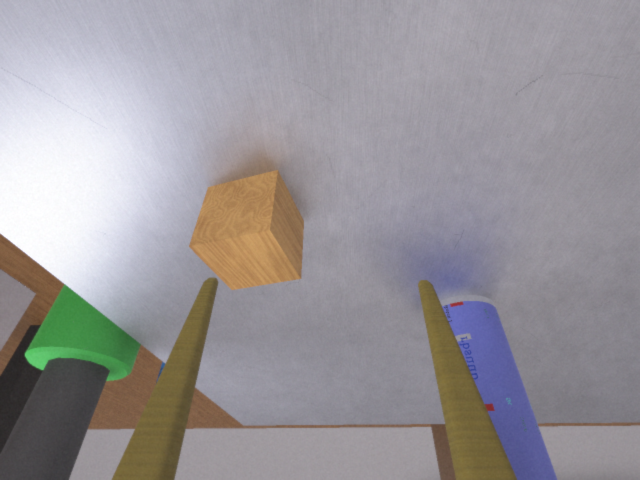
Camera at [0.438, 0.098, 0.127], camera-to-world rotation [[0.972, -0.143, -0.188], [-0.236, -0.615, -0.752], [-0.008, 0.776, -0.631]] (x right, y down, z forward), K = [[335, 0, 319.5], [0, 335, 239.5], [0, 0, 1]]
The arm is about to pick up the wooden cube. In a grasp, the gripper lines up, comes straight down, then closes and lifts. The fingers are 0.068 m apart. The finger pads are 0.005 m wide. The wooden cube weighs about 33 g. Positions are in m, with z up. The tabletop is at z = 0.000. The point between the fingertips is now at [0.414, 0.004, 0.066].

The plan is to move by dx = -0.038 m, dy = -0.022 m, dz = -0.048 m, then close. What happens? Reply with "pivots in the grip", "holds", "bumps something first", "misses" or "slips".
holds

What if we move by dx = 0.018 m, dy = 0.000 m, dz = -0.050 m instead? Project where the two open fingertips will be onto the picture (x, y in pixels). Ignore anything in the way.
[281, 173] and [441, 175]
